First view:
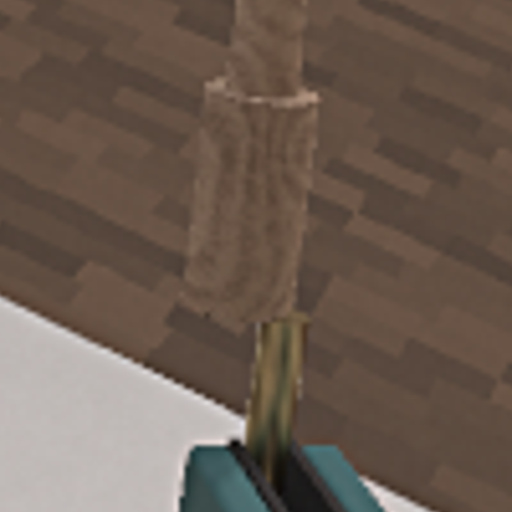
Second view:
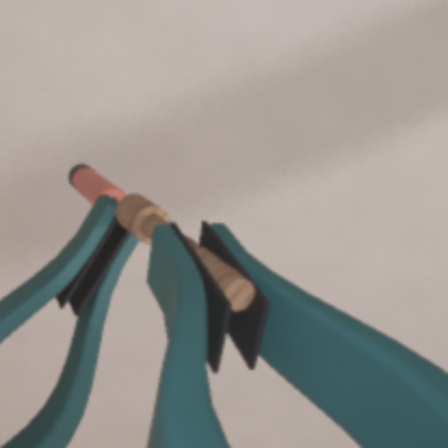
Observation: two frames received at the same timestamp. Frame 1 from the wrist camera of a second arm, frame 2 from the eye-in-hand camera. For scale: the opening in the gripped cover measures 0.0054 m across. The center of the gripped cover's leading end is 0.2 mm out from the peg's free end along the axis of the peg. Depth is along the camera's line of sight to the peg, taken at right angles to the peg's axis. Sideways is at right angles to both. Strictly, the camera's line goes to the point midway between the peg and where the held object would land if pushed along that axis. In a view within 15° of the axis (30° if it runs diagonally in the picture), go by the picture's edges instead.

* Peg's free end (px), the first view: (285, 316)
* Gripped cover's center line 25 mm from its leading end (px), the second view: (154, 227)
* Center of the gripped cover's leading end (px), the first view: (237, 304)
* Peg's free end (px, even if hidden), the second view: (139, 225)
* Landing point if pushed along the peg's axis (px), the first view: (237, 305)
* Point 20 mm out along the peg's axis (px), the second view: (156, 239)
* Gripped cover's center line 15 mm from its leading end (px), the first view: (254, 163)
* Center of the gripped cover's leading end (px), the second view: (133, 210)
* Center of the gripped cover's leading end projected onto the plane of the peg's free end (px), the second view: (133, 210)
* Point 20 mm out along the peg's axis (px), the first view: (310, 124)
